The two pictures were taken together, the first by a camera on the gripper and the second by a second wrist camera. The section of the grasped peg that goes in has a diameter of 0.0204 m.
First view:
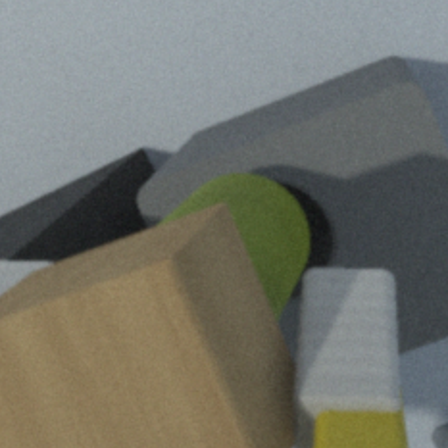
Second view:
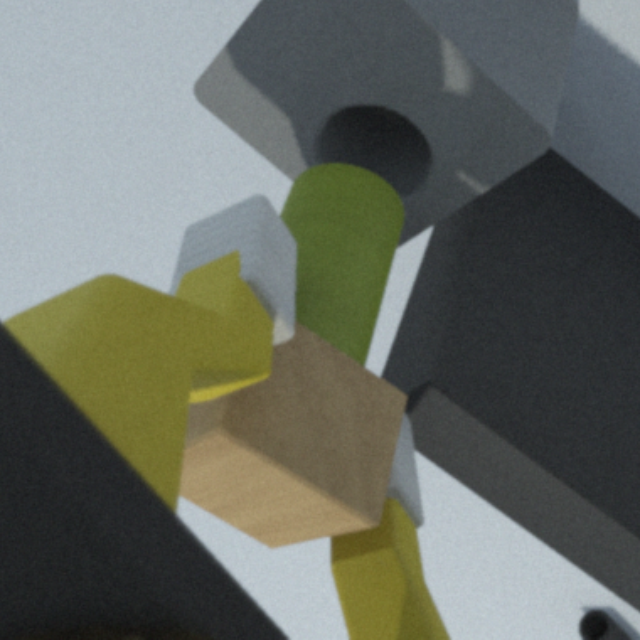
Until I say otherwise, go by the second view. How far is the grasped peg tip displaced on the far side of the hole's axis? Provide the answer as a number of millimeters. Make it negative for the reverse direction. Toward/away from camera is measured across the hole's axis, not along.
+5
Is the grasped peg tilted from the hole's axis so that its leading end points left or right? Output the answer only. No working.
Left
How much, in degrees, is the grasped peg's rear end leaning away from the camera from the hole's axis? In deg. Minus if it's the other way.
+4
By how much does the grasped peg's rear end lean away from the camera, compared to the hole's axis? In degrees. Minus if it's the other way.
+4
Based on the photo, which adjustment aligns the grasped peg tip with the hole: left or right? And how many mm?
0 mm
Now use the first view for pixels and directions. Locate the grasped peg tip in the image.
(243, 237)
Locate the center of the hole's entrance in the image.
(269, 243)
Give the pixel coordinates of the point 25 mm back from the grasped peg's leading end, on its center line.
(196, 299)
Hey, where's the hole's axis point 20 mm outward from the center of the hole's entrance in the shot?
(256, 287)
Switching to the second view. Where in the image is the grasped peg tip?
(345, 207)
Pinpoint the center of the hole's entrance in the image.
(372, 157)
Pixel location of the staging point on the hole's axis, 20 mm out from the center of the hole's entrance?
(338, 228)
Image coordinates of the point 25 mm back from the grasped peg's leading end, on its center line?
(308, 319)
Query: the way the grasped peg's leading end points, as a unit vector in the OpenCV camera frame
[0.32, -0.72, 0.61]
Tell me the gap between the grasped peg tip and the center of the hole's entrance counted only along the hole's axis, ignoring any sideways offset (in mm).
9
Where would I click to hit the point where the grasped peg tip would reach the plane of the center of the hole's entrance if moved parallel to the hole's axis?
(361, 175)
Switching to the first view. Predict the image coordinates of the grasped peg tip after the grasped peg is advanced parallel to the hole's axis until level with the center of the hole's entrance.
(250, 220)
